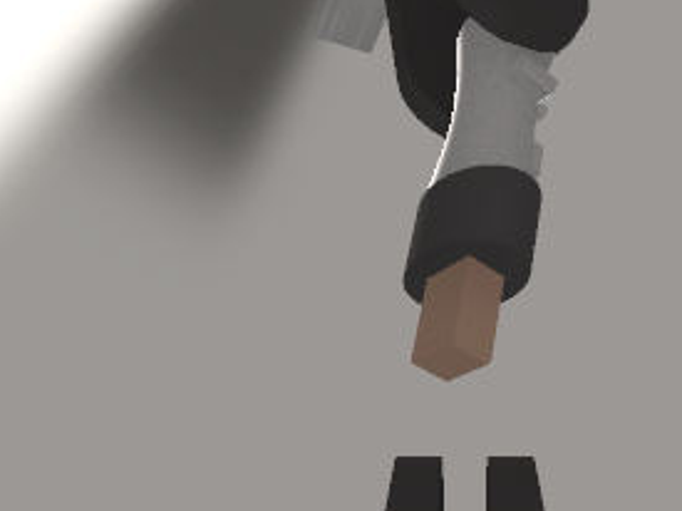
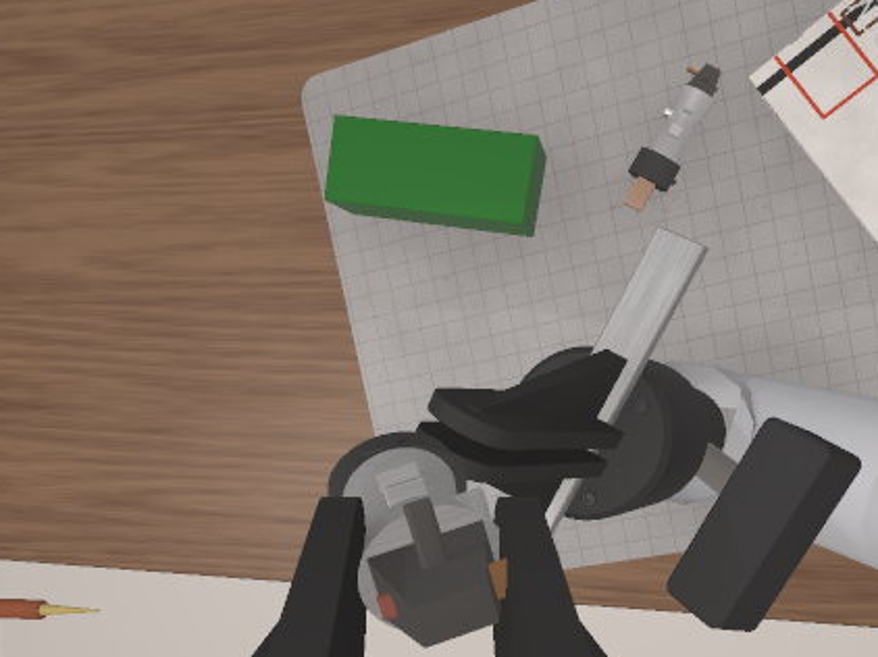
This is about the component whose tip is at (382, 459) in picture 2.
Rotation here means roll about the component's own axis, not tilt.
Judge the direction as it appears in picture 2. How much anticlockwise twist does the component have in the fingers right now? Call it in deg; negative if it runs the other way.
+17
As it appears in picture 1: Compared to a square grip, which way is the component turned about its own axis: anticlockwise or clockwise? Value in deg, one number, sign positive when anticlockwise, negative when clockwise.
-17
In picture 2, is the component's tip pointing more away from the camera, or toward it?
away
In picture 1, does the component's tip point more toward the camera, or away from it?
toward
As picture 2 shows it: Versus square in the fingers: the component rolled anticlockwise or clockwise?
anticlockwise
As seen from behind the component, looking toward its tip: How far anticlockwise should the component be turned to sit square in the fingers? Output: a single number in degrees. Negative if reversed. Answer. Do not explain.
-17
